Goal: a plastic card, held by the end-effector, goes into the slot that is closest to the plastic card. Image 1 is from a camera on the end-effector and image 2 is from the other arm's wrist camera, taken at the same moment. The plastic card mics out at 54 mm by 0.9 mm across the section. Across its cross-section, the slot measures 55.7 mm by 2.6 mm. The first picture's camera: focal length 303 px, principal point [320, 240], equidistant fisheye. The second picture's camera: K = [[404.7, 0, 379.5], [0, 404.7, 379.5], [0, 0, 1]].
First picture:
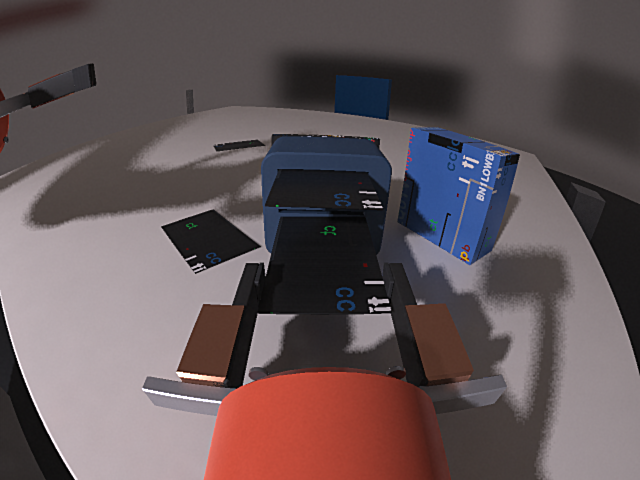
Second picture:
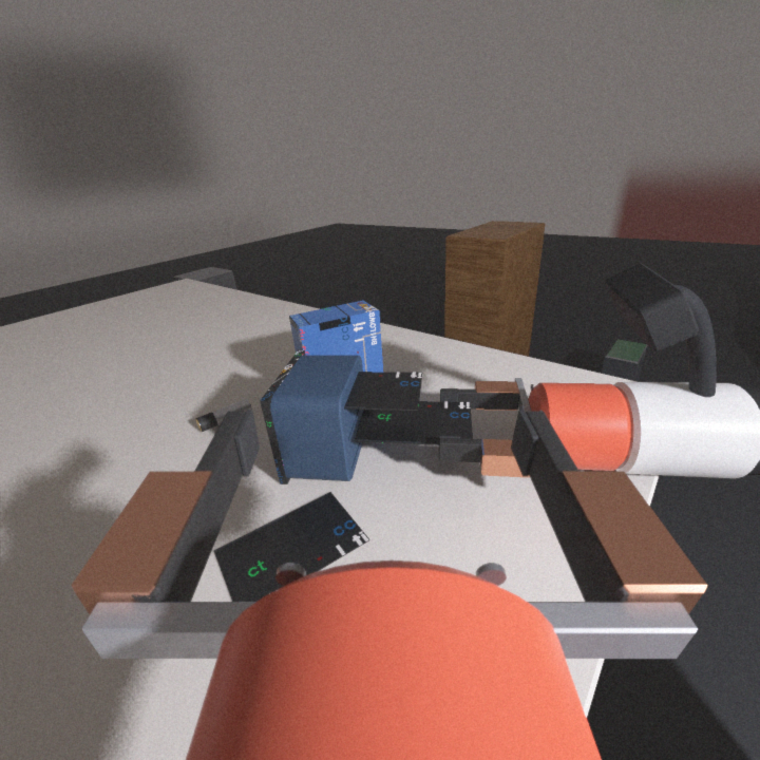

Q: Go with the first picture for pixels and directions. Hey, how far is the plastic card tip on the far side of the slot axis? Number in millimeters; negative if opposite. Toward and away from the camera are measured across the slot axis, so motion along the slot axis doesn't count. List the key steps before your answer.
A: The first picture: tip at [322, 216], slot at [321, 212]
The second picture: tip at [360, 419], slot at [355, 418]
Let g be the gap along the axis, d the offset away from the first picture's camera, and s the offset to the right in the first picture
s ≈ 0.9 mm
In the first picture it looks 3.0 mm out along the axis: 0.43 g + 0.9 d = 3.0
In the second picture it looks 4.1 mm out along the axis: 0.98 g + 0.13 d + 0.17 s = 4.1
Solving: g = 3.8 mm, d = 1.5 mm
So: 1.5

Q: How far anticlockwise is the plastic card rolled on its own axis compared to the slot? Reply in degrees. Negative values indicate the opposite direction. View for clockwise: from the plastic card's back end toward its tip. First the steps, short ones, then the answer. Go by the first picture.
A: Across its tip, its midline runs from [282, 216] to [363, 216]
Matched to the slot, that would run from [282, 215] to [362, 218]
So it's rolled about 2° anticlockwise
So: 2

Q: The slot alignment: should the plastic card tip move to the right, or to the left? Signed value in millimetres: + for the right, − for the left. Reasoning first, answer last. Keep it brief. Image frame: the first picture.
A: Tip at [322, 216], slot at [321, 212]
Gap along the axis ≈ 3.8 mm
Pushed straight in, it lands at [322, 214]
Its miss has a component of 1.4 px to the right
Scale that way ≈ 1.55 px/mm
Offset = 1.4 / 1.55 = 0.9 mm
So: -0.9
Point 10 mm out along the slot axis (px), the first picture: [321, 219]
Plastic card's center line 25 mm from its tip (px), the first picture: [323, 236]
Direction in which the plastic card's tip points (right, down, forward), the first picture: [0.00, -0.51, 0.86]
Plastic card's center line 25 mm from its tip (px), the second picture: [392, 420]
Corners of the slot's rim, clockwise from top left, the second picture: [361, 398], [362, 401], [348, 441], [348, 438]
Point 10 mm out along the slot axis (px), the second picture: [368, 418]
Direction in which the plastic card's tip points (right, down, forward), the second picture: [-0.99, -0.01, 0.16]
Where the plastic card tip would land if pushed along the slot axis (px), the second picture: [356, 419]
